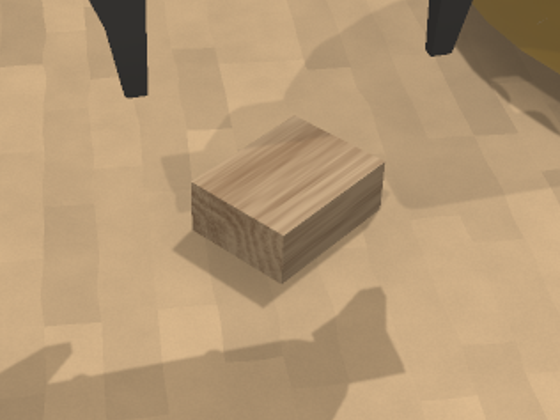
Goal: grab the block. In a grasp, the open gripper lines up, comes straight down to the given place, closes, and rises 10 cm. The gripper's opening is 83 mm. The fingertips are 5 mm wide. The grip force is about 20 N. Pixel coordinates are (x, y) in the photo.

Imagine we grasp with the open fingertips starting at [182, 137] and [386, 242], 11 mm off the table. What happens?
It's held firmly, and lifts cleanly.
